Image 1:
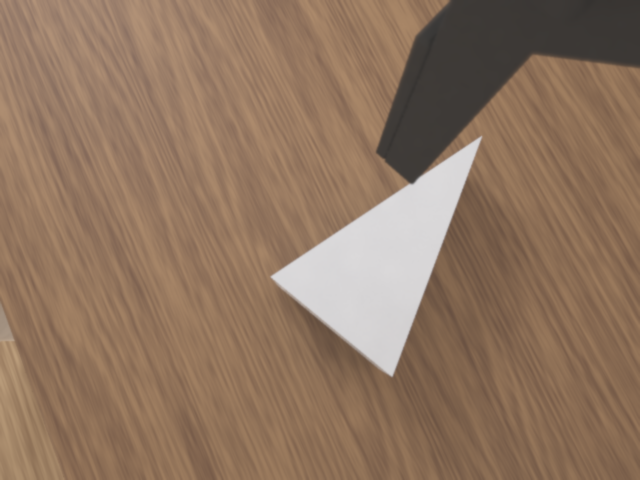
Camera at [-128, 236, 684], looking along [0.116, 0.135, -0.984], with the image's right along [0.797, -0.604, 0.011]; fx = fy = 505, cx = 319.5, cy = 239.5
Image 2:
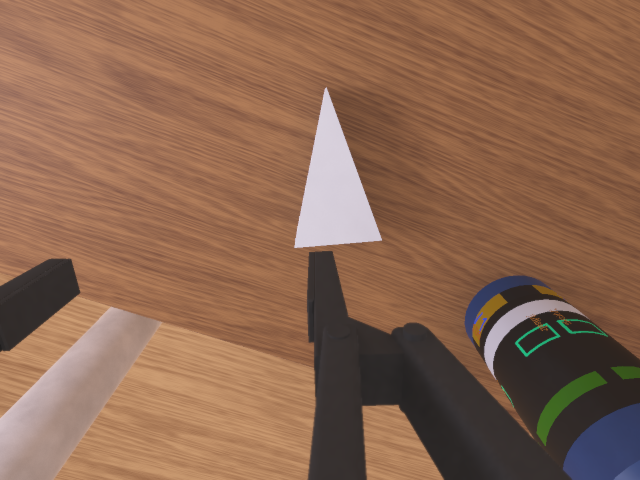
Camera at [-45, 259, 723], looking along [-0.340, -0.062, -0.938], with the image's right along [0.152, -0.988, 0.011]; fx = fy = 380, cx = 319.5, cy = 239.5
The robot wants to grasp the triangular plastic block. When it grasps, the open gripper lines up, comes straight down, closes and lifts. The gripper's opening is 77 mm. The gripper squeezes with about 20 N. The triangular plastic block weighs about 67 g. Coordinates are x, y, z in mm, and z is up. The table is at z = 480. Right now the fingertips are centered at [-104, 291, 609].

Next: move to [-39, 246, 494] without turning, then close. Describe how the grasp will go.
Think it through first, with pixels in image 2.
Open fingertips: [271, 95] and [408, 91]
Their height above the table: 14 mm
Way in: clear.
The fingers overlap it by 19 mm from their tips.
Width at the pads: 4 mm
Once gripped, the pads press on it about 15° from head-on.
Weight: about 67 g
Center of mass: [333, 190], 53 mm horizontally from the middle of where it's gripped
The pads can hold that.
Answer: It's held firmly, and lifts cleanly.
